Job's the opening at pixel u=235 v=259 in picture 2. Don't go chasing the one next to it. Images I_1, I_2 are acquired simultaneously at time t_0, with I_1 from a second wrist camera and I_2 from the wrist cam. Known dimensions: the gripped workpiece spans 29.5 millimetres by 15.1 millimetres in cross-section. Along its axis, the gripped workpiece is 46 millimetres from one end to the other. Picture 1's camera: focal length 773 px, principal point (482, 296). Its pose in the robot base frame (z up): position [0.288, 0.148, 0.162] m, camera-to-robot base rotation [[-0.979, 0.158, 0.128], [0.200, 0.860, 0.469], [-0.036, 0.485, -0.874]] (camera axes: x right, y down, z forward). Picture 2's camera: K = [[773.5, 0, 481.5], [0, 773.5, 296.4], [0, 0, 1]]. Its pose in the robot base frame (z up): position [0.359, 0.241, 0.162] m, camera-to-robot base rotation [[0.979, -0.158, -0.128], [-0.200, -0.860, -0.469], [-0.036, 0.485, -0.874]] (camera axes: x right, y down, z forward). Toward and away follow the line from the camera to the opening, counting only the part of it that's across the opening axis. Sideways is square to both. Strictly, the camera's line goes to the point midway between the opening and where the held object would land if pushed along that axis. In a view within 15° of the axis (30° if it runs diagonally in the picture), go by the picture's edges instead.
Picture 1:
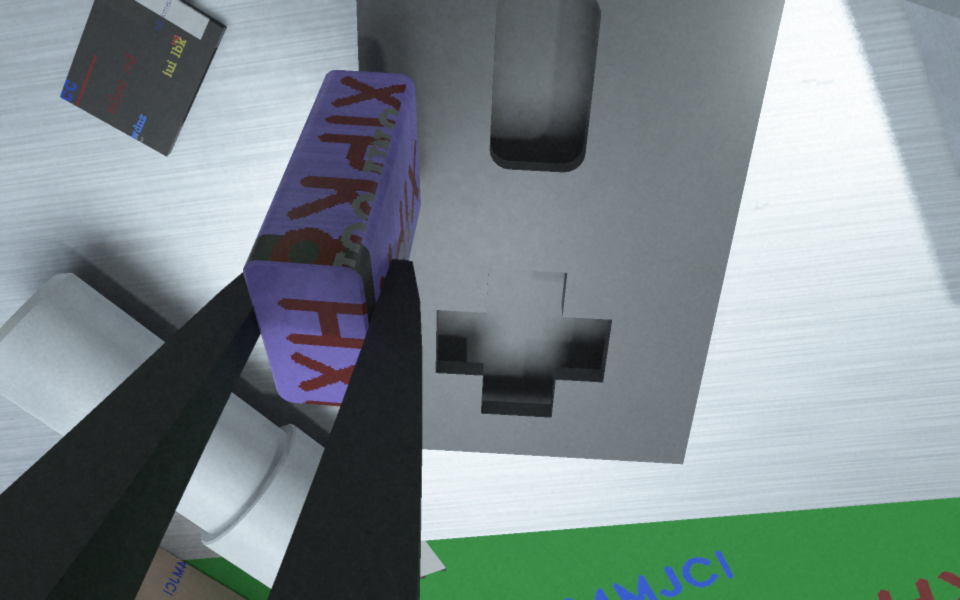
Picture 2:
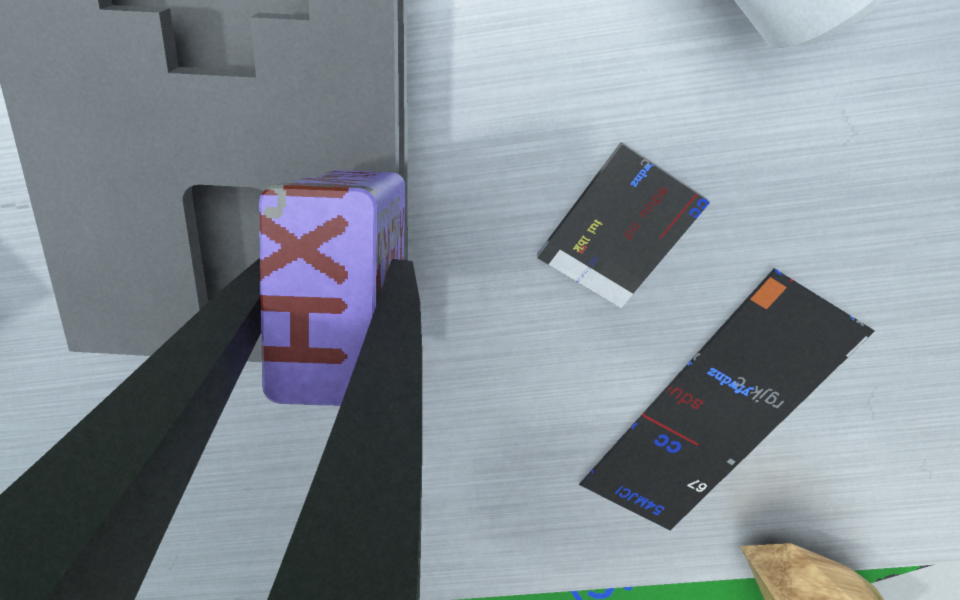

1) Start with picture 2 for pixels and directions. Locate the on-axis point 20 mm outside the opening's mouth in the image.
(201, 307)
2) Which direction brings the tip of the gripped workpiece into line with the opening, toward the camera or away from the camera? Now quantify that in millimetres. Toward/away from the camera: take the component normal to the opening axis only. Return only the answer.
22 mm away
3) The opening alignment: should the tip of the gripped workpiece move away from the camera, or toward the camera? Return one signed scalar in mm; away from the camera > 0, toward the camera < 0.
22
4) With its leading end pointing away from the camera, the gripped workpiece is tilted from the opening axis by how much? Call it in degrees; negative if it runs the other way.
16
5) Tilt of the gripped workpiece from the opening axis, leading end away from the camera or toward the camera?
Away
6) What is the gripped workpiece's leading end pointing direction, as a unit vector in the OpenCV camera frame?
[-0.02, -0.20, 0.98]
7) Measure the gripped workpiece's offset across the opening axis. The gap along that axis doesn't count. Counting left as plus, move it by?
21 mm
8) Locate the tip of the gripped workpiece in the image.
(363, 249)
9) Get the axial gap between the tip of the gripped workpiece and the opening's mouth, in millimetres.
11
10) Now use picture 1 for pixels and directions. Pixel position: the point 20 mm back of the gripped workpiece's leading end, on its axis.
(353, 219)
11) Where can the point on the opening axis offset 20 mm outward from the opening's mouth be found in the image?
(547, 116)
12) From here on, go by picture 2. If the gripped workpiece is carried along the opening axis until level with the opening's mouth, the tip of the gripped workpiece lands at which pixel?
(373, 226)
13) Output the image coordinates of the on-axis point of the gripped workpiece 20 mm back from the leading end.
(347, 267)
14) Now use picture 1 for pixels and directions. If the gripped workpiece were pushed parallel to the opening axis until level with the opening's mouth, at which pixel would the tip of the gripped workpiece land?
(385, 127)
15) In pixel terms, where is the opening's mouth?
(542, 85)
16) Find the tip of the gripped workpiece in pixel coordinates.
(376, 145)
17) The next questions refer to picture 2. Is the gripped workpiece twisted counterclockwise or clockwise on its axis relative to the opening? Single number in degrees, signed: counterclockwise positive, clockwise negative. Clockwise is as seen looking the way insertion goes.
0
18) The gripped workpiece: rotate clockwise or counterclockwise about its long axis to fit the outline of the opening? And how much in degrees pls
0°
